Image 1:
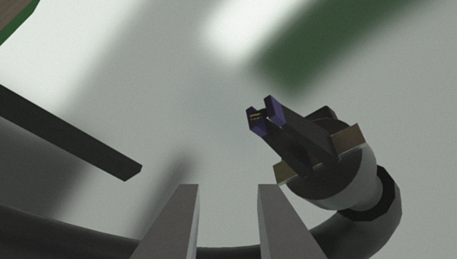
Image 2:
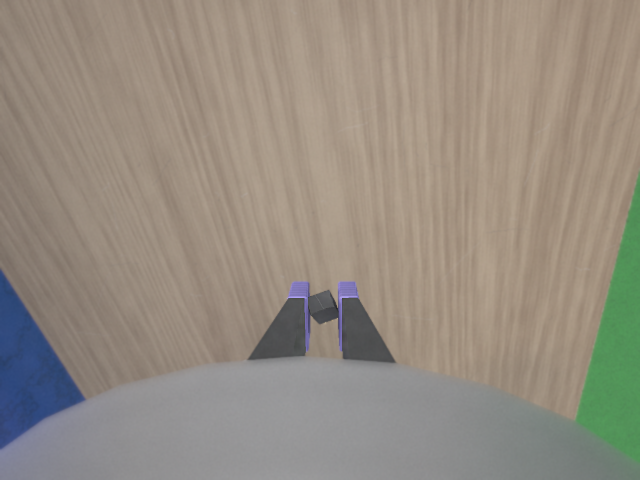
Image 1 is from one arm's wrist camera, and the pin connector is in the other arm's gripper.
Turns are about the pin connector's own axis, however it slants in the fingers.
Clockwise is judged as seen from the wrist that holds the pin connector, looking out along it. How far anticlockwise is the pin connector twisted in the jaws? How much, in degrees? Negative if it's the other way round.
18
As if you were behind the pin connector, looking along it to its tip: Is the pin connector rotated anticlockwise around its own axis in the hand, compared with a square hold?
yes
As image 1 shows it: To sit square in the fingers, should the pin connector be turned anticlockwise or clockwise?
anticlockwise
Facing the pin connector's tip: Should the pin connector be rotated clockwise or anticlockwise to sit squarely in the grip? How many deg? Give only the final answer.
18 degrees anticlockwise
